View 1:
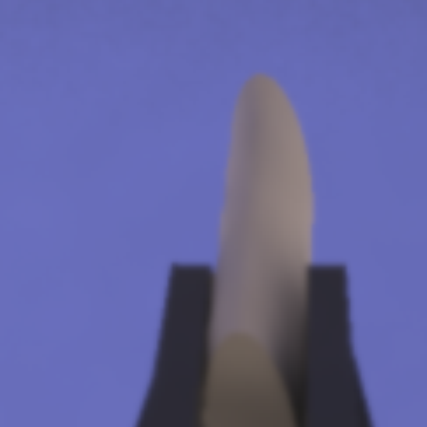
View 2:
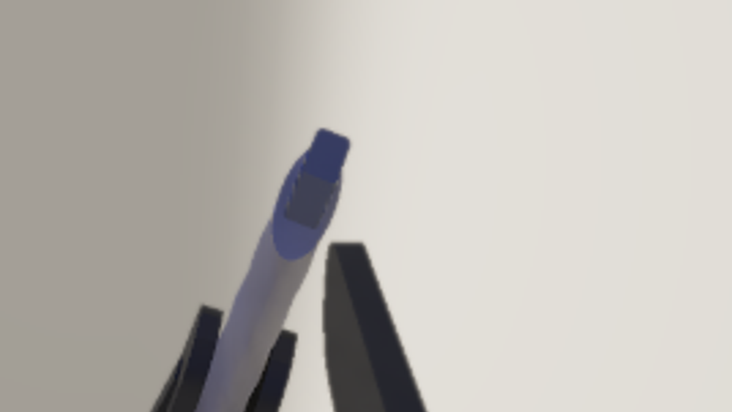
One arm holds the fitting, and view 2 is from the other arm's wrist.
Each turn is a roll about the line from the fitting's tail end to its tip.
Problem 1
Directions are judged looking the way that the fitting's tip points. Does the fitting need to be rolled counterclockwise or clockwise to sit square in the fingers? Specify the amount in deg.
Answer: Clockwise, 6.5 degrees
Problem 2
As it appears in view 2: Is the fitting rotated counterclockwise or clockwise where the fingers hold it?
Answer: Clockwise
